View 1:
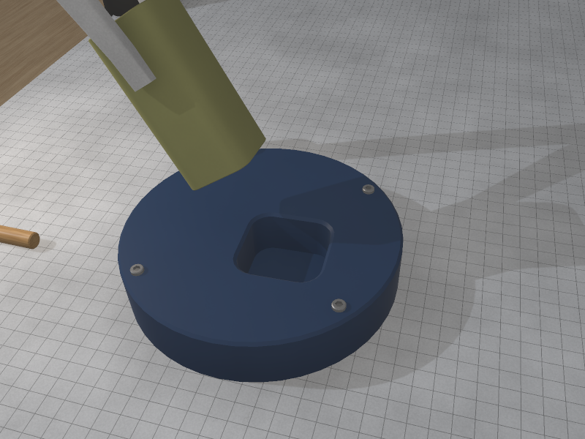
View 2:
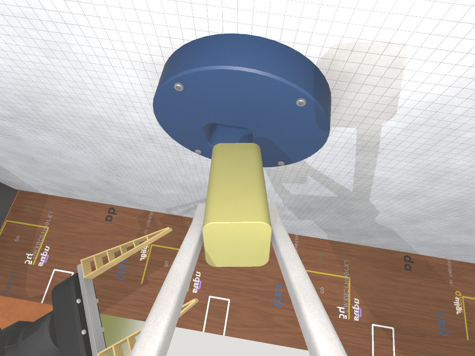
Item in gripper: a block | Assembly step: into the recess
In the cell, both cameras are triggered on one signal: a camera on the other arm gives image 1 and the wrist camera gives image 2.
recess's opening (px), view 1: (284, 245)
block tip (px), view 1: (230, 164)
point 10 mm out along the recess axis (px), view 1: (283, 230)
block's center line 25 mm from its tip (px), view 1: (200, 119)
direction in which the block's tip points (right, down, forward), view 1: [0.51, 0.79, 0.34]
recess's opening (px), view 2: (228, 138)
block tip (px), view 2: (236, 163)
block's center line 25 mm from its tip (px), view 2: (236, 184)
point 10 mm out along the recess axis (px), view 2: (226, 148)
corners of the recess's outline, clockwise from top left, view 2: (202, 122), (253, 129), (251, 152), (208, 146)
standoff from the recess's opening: 35 mm
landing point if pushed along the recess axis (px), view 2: (243, 122)
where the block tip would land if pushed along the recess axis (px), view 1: (237, 219)
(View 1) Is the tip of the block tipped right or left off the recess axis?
right
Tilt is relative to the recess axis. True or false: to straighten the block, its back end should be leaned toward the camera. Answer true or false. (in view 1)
true
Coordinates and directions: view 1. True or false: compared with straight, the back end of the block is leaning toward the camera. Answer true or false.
false
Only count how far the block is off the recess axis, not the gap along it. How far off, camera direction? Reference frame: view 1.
22 mm too far from the camera.
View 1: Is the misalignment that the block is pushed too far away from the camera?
Yes
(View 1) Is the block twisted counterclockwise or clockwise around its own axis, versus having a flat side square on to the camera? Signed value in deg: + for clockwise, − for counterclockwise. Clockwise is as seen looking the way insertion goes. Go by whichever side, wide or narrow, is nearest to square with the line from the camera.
32
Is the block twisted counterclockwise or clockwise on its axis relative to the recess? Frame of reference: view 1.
counterclockwise
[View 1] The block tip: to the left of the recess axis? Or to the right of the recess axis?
left
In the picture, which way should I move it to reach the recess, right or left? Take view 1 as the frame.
right
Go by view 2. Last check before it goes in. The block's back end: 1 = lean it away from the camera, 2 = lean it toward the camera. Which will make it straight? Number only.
1
